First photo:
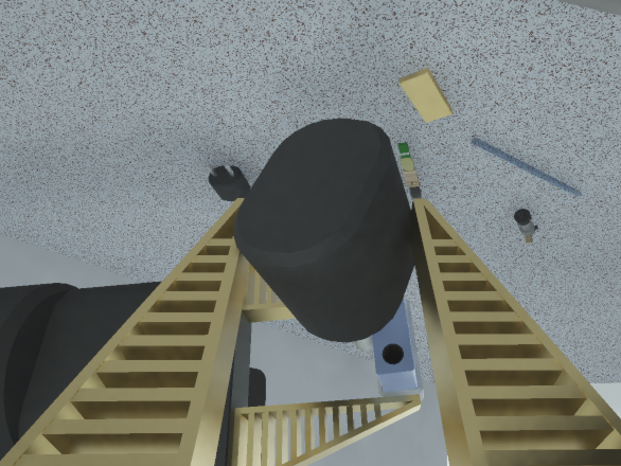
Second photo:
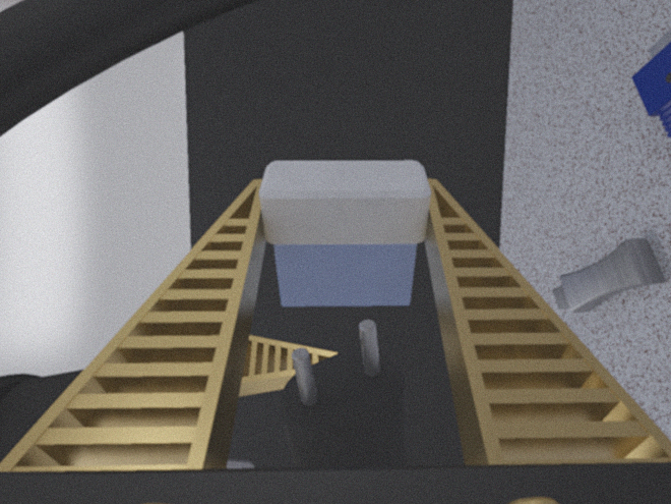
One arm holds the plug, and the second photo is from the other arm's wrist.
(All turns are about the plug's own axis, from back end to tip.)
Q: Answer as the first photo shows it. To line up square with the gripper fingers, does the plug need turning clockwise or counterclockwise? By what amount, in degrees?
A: Counterclockwise, 23.7 degrees

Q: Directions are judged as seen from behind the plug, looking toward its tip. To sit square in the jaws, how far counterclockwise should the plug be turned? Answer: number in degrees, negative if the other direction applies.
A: 23.7

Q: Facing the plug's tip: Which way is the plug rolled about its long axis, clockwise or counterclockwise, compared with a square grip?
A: Counterclockwise
